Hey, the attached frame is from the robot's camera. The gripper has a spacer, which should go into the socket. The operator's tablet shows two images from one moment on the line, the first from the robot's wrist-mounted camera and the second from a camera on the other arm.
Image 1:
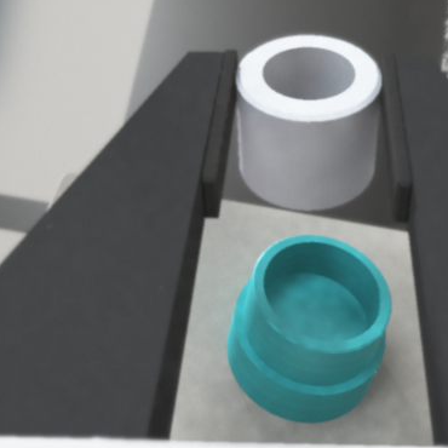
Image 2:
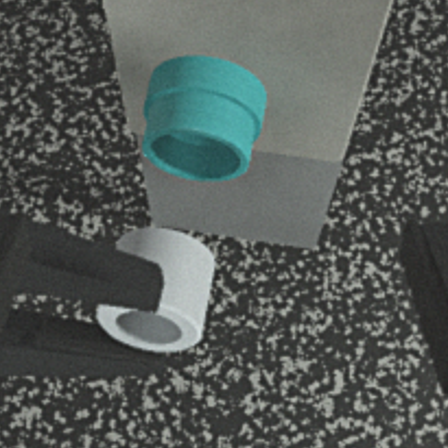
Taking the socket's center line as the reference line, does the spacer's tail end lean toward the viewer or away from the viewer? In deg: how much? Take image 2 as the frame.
11 deg toward
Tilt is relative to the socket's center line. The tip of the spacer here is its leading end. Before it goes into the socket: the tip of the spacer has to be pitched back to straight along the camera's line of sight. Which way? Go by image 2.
Toward the lens
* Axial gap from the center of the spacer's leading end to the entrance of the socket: 37.4 mm
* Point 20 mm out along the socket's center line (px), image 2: (183, 216)
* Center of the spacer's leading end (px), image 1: (307, 161)
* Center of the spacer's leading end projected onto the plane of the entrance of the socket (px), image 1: (271, 283)
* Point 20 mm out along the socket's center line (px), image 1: (343, 228)
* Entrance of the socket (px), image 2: (194, 157)
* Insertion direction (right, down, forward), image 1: [-0.21, 0.81, 0.54]
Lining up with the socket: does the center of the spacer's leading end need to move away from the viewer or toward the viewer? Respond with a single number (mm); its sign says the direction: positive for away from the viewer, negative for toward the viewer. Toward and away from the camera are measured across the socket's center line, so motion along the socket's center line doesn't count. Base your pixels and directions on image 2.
11.6
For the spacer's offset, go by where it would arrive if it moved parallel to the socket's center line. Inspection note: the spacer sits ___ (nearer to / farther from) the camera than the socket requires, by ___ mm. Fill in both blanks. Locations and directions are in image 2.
Nearer to, 11.6 mm
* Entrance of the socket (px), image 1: (322, 288)
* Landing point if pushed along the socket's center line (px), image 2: (190, 136)
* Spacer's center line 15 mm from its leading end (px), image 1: (308, 101)
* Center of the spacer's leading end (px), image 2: (165, 256)
